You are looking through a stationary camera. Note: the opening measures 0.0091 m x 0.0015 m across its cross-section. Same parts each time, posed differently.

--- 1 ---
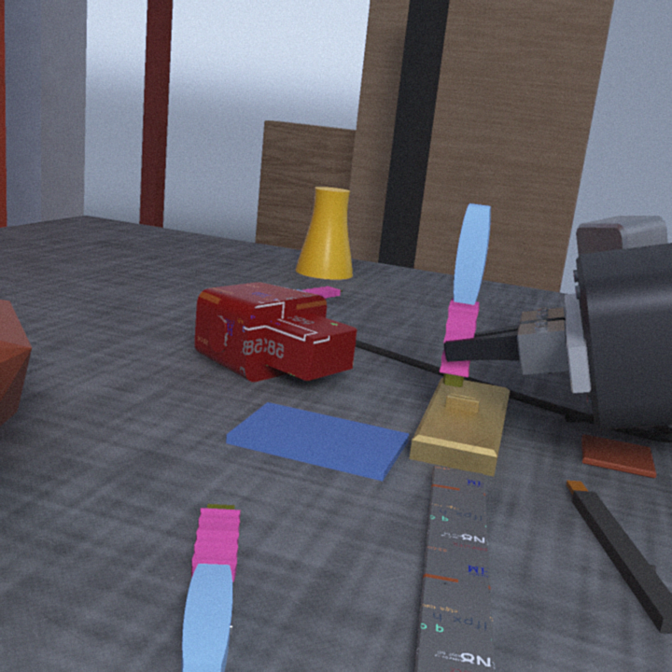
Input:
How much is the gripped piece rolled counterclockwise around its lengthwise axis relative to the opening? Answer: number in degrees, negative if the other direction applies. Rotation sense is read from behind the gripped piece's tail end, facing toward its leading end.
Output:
0.0

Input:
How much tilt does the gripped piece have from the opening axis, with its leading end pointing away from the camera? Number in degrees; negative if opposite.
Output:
+3.8
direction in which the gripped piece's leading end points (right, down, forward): [-0.09, 0.94, 0.34]

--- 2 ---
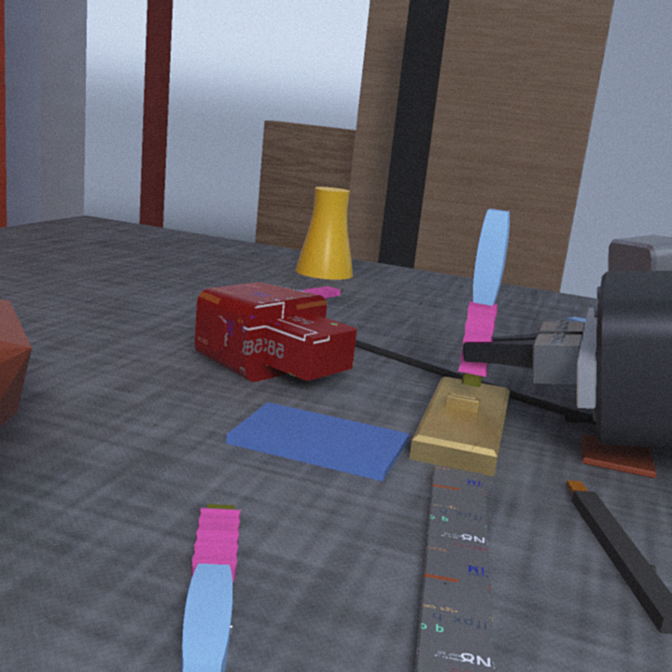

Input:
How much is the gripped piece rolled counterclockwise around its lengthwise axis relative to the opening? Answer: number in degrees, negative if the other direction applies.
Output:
-4.1

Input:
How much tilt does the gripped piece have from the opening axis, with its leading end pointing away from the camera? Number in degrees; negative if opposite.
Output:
0.0
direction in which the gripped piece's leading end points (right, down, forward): [-0.10, 0.96, 0.28]

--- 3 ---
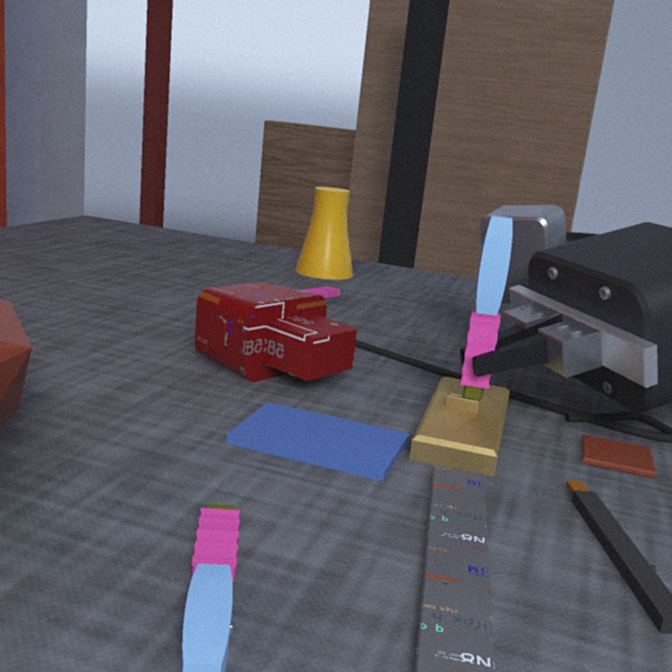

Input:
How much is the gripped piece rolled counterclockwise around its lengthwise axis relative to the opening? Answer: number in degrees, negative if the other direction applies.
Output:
+7.2

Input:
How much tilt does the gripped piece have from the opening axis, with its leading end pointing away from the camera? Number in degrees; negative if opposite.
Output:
0.0
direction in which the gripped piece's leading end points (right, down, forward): [-0.10, 0.96, 0.28]

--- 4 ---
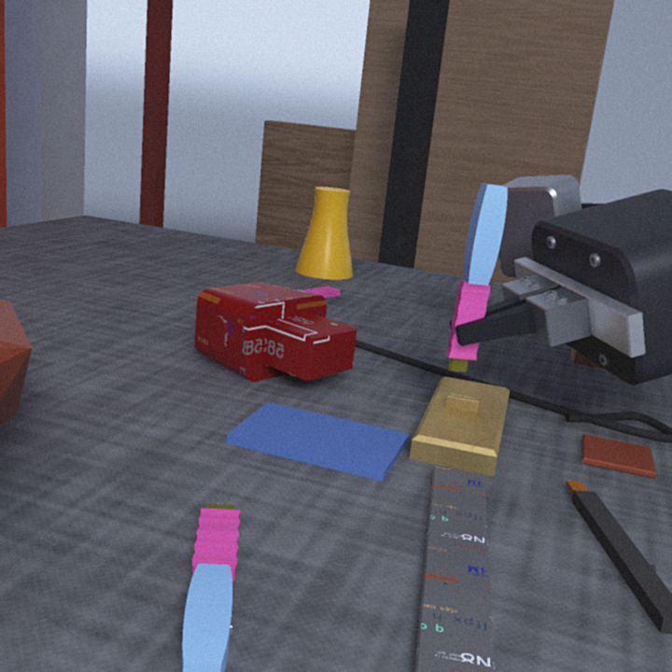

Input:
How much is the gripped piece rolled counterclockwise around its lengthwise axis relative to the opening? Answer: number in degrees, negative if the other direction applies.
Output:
+26.2

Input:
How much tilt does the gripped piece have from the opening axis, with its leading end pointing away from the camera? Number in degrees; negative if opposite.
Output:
-1.7
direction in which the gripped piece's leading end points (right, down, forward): [-0.14, 0.96, 0.26]

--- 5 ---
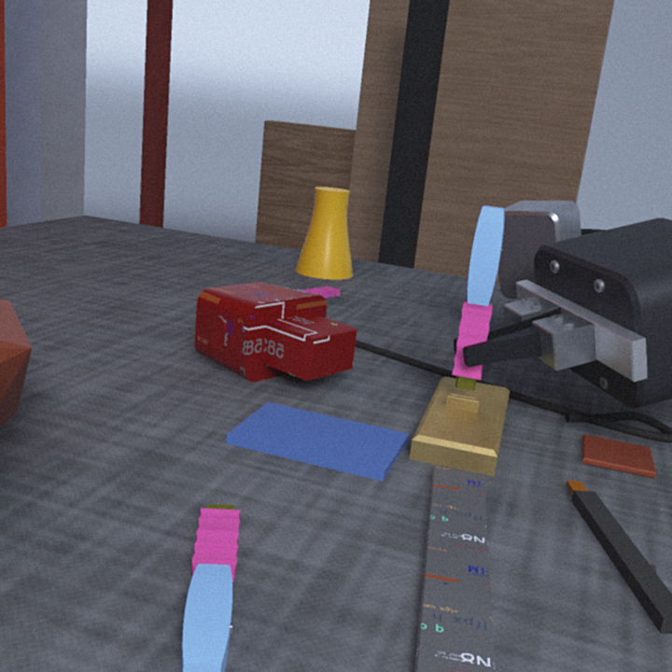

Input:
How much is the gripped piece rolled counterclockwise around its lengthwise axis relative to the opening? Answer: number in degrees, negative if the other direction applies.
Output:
0.0

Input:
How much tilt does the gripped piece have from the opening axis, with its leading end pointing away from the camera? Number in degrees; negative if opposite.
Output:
+0.1
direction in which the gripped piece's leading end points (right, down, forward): [-0.10, 0.95, 0.28]

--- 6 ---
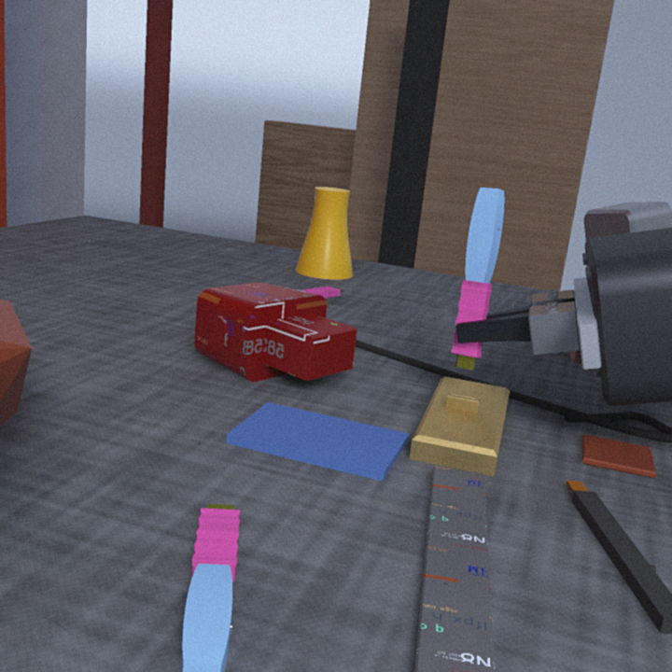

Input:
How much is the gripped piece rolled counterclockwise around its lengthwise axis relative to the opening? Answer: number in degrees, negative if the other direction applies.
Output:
-19.9

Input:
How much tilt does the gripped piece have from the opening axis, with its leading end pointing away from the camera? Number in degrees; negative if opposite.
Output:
-9.6
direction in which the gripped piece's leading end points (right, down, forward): [-0.14, 0.98, 0.12]

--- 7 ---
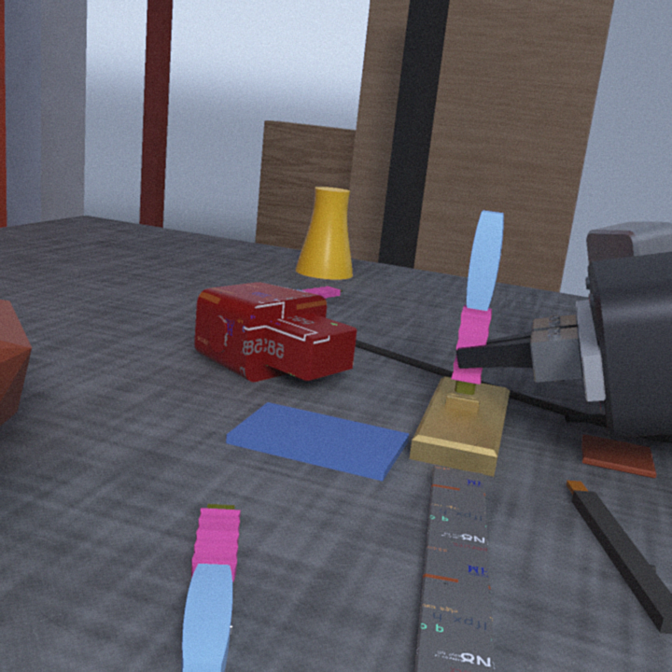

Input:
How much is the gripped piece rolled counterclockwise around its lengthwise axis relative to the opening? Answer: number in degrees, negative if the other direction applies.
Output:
0.0

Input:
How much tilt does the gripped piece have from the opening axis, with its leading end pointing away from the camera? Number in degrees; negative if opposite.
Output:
0.0
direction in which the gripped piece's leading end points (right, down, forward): [-0.10, 0.96, 0.28]

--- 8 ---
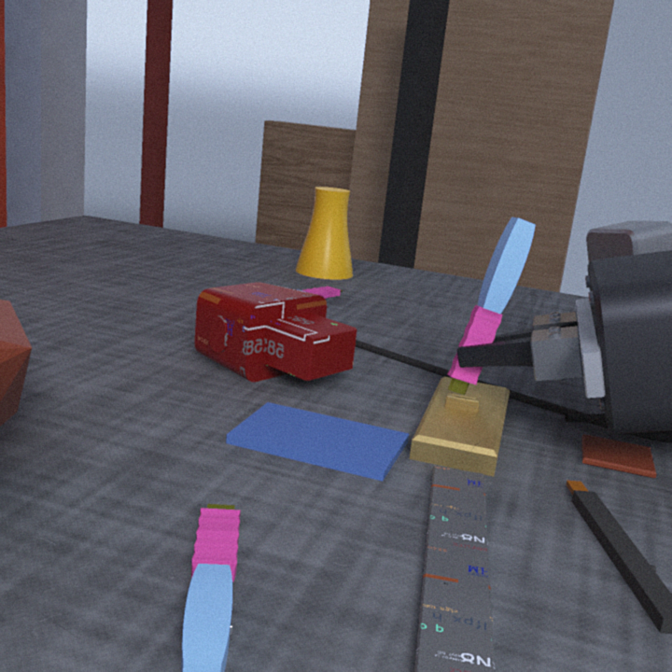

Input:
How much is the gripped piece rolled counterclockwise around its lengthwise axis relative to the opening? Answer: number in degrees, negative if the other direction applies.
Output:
+26.6

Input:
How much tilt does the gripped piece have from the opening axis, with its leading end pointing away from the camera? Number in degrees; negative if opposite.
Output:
-10.7
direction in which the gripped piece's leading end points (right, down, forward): [-0.34, 0.93, 0.13]
